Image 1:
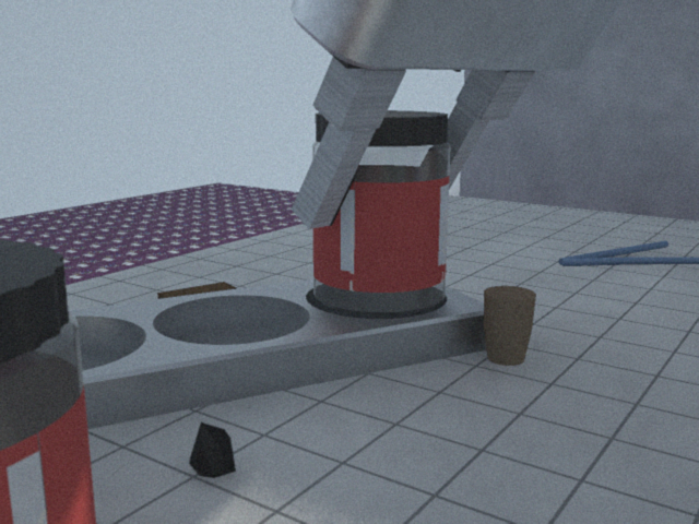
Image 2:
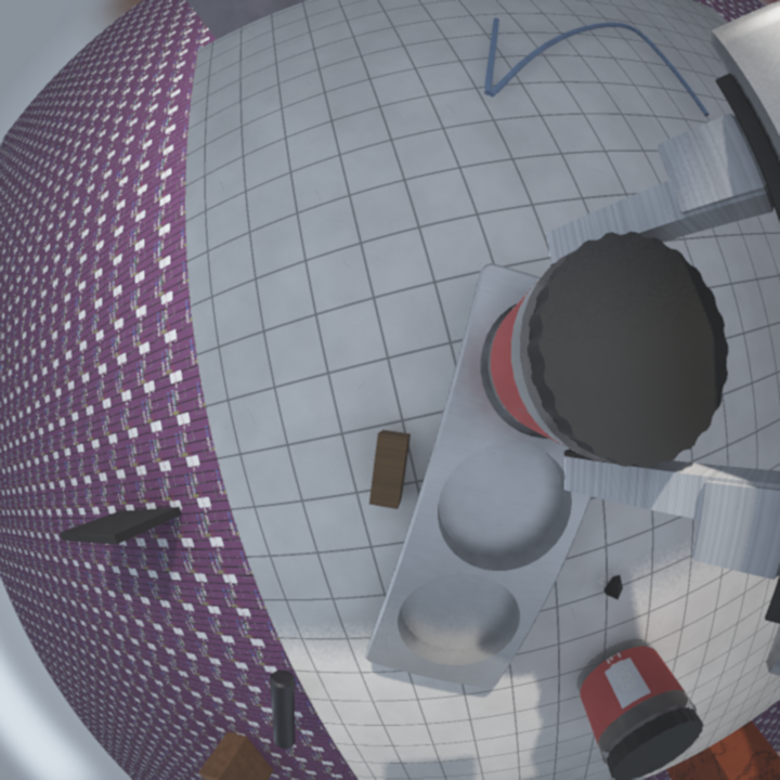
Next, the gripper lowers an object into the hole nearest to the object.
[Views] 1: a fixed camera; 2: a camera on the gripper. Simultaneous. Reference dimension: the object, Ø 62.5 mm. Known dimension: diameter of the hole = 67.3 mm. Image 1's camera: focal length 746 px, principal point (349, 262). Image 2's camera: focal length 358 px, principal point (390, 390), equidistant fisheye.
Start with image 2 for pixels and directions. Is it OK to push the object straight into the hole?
Yes. It's lined up and straight, so push it straight in.
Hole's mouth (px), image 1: (376, 296)
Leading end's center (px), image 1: (379, 296)
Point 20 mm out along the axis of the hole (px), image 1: (376, 255)
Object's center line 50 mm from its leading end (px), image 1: (380, 191)
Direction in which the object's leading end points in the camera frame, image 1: [0.00, 0.97, 0.25]
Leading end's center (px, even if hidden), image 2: (552, 364)
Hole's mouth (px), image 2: (550, 366)
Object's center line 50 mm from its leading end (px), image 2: (594, 356)
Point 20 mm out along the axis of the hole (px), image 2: (563, 364)
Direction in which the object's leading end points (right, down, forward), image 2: [0.15, -0.01, 0.99]
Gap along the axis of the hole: 0 mm
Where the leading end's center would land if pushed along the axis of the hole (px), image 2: (552, 364)
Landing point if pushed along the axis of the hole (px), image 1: (379, 296)
